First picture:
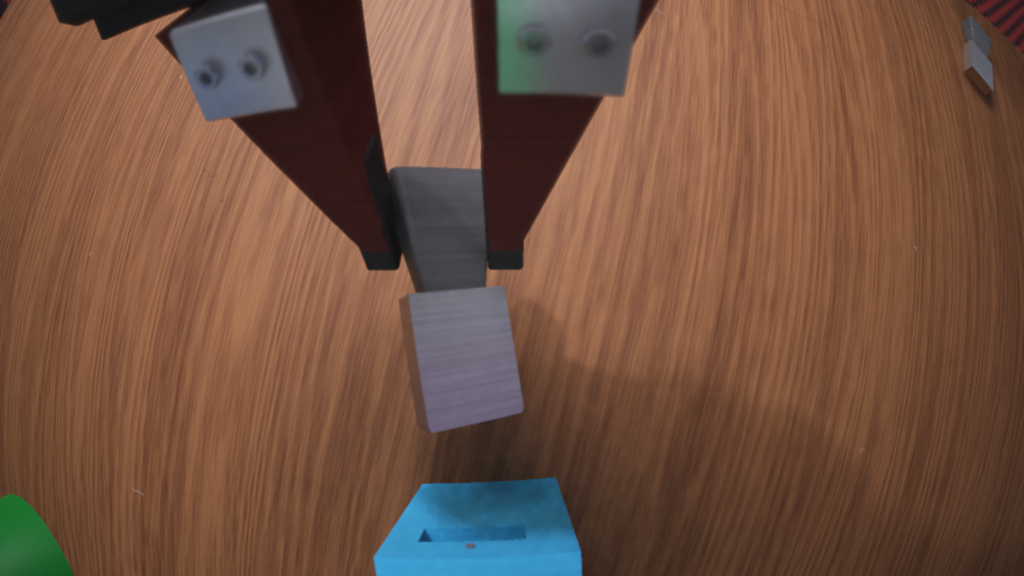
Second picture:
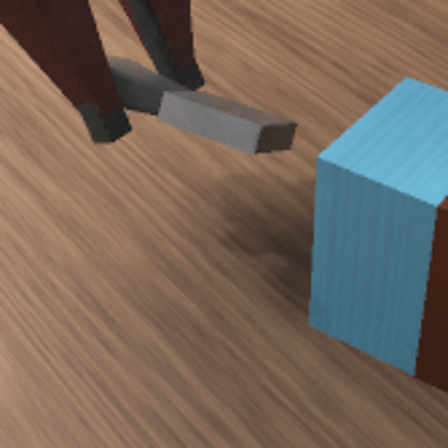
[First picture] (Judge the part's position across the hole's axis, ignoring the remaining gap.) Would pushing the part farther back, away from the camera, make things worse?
Yes
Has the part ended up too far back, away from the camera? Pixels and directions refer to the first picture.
Yes
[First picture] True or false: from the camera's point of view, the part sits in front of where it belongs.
False
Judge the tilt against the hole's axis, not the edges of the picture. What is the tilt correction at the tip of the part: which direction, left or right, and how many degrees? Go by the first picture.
Left, 5°
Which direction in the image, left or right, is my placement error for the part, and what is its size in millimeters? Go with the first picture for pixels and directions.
Right, 2 mm
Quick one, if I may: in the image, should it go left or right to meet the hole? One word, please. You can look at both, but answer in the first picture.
left
